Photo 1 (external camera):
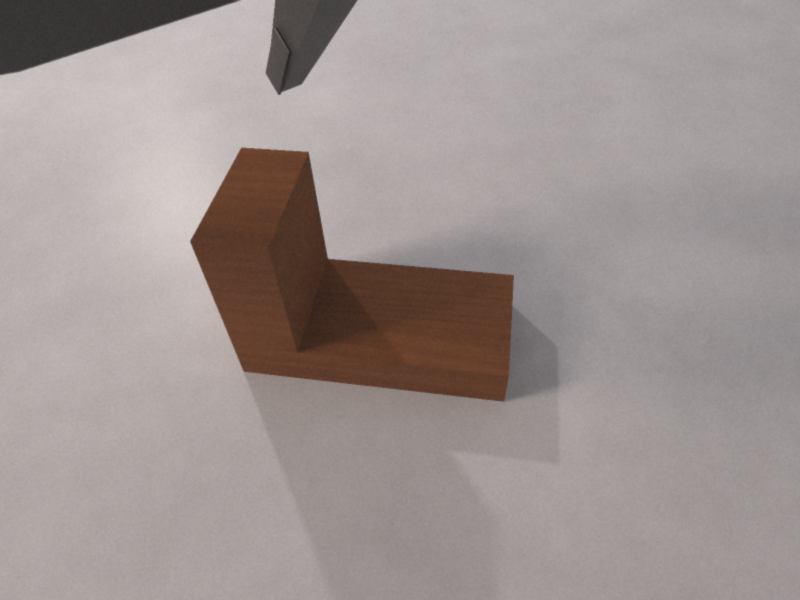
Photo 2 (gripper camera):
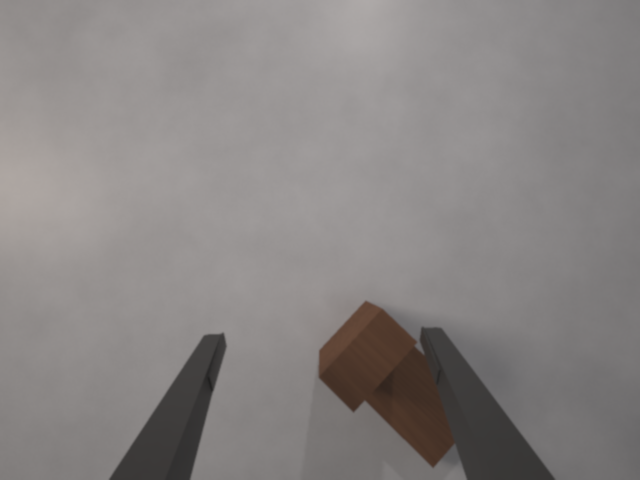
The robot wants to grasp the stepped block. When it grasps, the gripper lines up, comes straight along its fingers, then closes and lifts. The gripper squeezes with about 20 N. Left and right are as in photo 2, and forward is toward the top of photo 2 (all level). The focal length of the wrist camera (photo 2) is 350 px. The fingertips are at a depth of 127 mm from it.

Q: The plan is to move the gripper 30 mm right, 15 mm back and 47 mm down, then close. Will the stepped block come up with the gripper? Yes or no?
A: Yes

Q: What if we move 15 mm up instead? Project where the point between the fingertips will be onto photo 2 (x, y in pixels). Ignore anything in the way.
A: (323, 343)

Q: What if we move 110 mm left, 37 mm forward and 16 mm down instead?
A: (64, 239)

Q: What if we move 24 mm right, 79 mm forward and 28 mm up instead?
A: (398, 89)

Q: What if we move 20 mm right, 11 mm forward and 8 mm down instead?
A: (372, 303)
